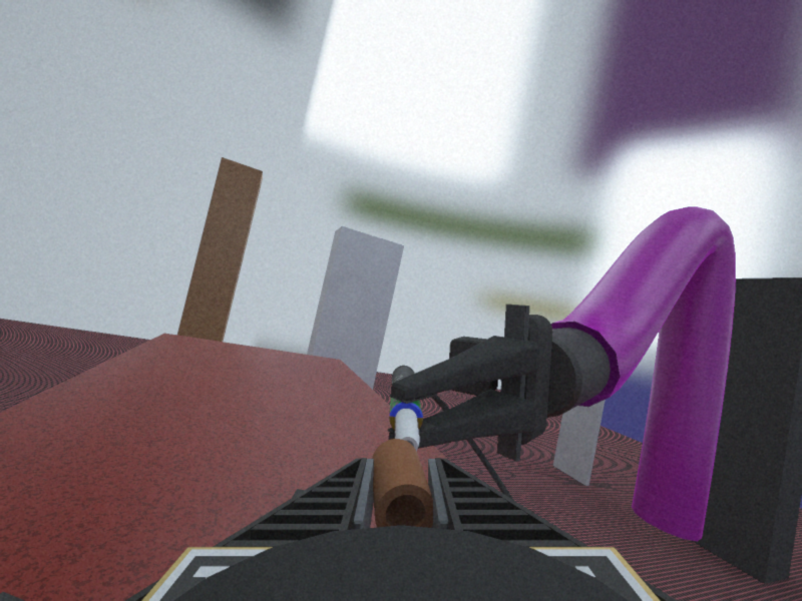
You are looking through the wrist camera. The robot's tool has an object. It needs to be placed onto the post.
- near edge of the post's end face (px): (407, 436)

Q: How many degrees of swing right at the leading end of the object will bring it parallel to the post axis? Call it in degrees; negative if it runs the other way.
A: +7

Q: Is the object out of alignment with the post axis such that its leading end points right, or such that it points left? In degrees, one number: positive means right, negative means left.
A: -7
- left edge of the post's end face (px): (397, 446)
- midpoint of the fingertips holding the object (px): (400, 479)

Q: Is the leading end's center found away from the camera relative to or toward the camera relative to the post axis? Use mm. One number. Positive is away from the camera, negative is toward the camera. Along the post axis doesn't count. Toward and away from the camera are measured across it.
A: -2.8

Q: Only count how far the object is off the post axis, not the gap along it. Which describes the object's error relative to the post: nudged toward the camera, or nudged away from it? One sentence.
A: It's nudged toward the camera.
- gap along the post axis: 15.9 mm
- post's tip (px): (407, 446)
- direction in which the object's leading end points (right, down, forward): [-0.12, -0.04, 0.99]
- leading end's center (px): (395, 461)
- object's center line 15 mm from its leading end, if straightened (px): (394, 489)
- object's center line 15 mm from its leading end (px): (400, 489)

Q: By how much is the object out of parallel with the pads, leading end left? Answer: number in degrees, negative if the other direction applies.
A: +7
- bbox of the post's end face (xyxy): [397, 436, 417, 456]
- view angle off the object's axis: 29°
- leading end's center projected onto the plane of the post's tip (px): (395, 439)
